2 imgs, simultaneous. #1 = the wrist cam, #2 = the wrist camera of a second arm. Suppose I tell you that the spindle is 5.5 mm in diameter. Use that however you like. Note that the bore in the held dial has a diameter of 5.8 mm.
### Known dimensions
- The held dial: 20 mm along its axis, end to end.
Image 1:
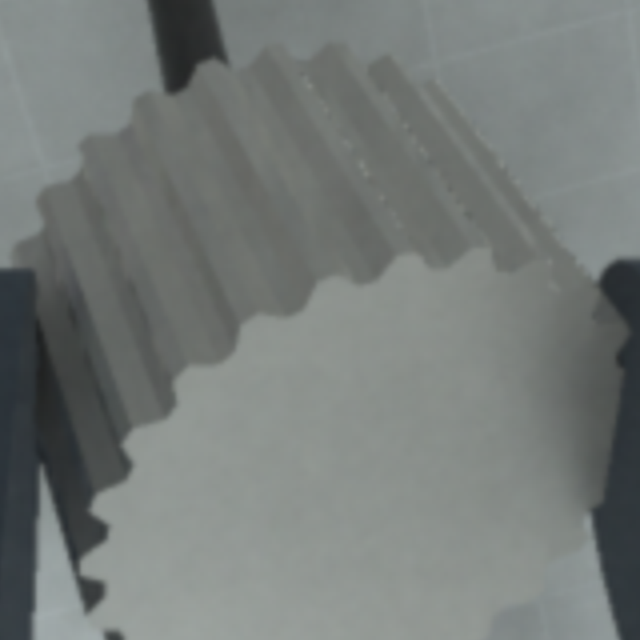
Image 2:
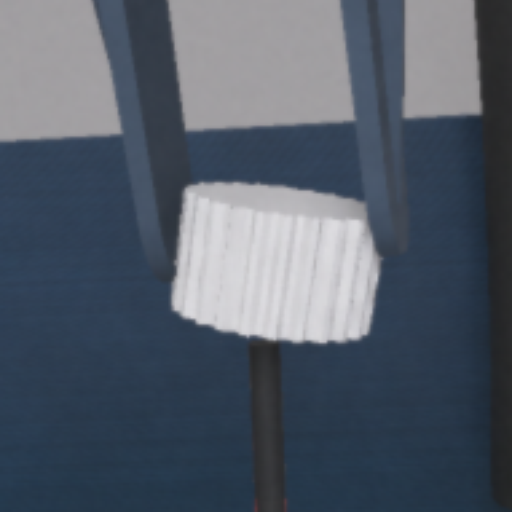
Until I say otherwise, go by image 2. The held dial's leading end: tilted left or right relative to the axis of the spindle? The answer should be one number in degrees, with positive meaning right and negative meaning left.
-10

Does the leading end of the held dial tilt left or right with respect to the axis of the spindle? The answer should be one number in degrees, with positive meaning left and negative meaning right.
+10

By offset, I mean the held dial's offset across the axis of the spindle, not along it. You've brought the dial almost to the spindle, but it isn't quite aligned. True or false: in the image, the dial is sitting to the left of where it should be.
False

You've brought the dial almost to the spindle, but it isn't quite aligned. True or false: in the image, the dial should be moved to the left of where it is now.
True

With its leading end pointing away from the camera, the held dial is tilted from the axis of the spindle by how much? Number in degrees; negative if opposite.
+3
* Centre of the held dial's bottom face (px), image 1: (255, 260)
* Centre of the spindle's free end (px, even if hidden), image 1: (230, 226)
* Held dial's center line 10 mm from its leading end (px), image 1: (311, 370)
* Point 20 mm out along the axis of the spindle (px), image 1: (282, 458)
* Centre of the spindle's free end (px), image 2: (264, 342)
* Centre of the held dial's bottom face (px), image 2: (270, 316)
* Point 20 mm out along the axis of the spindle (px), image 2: (259, 223)
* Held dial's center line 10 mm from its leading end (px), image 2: (278, 258)
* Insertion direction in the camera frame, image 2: [0.06, 0.96, 0.26]
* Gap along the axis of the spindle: 4 mm
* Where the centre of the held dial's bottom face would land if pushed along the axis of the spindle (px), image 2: (271, 341)
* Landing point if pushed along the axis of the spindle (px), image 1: (245, 217)
